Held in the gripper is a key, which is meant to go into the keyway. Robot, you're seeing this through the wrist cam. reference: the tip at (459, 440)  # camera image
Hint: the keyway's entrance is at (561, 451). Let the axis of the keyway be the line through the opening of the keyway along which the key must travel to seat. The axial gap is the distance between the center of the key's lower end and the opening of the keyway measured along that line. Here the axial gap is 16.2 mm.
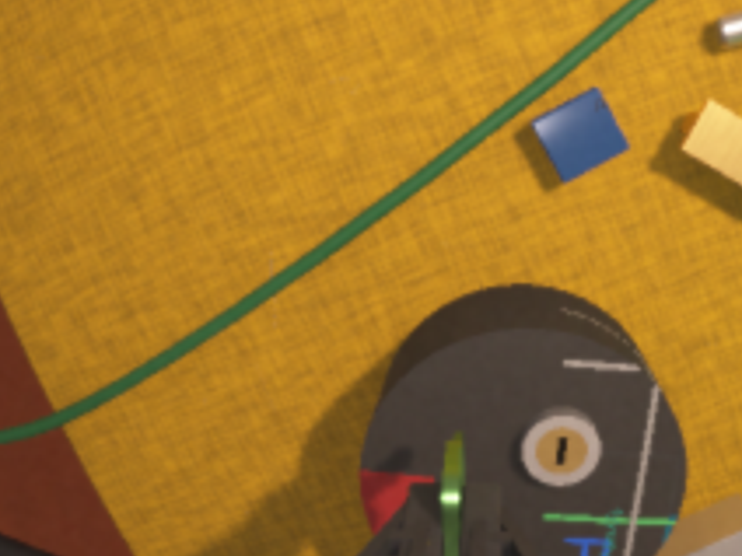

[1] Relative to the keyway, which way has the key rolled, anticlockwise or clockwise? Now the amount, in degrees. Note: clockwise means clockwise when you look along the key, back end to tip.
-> Unclear from this view: somewhere between 16 degrees clockwise and 16 degrees anticlockwise. I'd look again from closer, or from another side.
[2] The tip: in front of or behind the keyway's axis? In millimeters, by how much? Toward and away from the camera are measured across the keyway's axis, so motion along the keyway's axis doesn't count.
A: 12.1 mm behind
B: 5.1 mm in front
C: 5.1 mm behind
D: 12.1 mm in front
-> D
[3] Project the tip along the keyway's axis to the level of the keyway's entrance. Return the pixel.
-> (461, 413)
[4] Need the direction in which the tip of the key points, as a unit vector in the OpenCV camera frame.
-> [-0.01, -0.20, 0.98]
